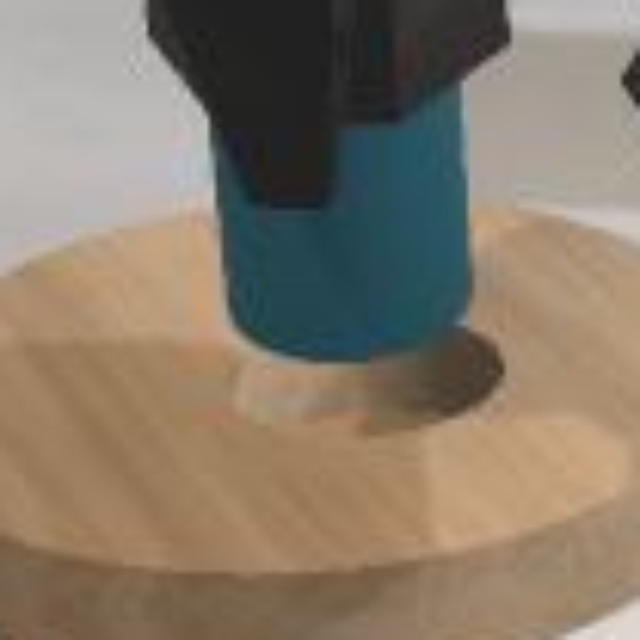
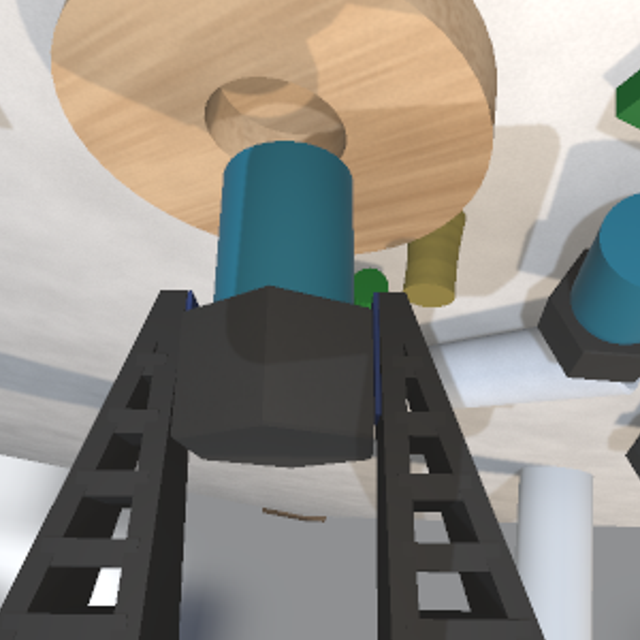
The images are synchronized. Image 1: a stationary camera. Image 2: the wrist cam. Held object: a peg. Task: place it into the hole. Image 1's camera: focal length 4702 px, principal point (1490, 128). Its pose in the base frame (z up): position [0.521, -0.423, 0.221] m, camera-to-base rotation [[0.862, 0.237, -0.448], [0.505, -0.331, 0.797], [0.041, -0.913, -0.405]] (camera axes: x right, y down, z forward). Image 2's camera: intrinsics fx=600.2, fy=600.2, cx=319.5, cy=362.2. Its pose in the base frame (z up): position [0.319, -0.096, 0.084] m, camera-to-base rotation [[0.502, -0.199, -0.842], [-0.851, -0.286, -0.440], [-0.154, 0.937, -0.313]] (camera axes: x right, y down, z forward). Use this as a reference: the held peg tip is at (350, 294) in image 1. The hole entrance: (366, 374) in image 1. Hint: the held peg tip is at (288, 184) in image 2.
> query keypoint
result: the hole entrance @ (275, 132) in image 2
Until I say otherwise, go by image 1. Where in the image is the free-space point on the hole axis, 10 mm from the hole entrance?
(360, 280)

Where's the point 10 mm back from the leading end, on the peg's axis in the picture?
(343, 205)

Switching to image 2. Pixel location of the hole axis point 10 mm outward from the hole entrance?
(265, 179)

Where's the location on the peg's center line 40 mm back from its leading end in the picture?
(280, 404)

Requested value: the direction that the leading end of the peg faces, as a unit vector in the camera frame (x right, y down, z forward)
[0.01, -0.94, 0.34]

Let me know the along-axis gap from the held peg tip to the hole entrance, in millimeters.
11 mm

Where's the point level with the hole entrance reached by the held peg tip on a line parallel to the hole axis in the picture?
(298, 135)

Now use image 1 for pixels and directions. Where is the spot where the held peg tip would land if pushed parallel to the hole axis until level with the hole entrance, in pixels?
(356, 394)

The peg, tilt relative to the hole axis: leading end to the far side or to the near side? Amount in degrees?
Far side, 8 degrees

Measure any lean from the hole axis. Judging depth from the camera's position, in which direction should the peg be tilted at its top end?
Away from the camera's position

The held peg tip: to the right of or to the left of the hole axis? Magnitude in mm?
Left, 1 mm

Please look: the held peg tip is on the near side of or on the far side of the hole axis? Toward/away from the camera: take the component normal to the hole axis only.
Near side
